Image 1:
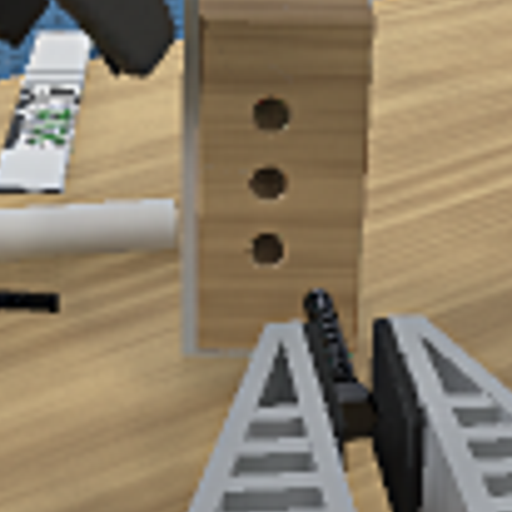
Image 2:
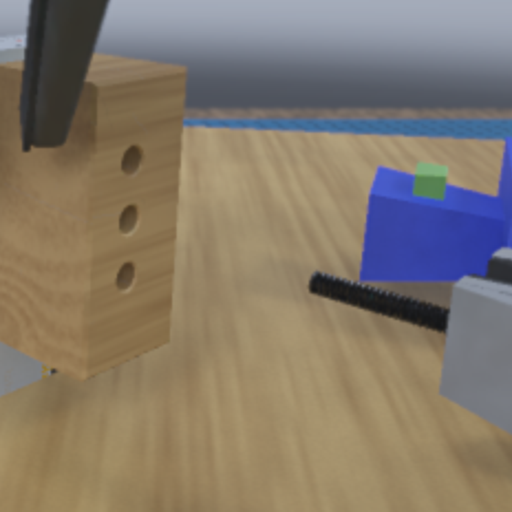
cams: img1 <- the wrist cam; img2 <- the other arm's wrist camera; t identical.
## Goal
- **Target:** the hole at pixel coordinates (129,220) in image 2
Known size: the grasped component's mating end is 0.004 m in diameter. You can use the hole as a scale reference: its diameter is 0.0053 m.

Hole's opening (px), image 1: [269, 184]
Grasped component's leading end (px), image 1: [317, 301]
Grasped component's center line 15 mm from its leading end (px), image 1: [333, 357]
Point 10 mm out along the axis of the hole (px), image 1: [272, 211]
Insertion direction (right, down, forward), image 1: [0.00, -0.43, 0.90]
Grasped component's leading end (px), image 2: [313, 281]
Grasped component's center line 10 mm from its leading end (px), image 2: [377, 300]
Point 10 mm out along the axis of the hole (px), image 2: [175, 234]
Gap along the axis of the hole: 33.2 mm
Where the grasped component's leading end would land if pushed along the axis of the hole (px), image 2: [146, 229]
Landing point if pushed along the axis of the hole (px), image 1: [301, 202]

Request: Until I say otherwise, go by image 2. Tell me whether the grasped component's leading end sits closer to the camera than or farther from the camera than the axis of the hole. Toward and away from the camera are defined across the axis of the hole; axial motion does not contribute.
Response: Farther

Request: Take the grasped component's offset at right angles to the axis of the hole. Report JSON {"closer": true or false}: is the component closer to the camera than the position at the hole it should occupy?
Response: {"closer": false}

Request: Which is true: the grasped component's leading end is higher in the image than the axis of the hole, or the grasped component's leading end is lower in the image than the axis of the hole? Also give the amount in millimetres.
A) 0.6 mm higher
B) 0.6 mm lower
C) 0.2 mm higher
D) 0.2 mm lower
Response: B

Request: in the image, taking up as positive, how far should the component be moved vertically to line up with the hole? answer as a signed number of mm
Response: +0.6 mm

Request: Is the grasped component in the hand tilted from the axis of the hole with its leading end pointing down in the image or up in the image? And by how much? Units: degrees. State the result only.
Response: 1 degree down

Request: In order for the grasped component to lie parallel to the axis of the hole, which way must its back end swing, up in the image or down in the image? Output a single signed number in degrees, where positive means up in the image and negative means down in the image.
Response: -1
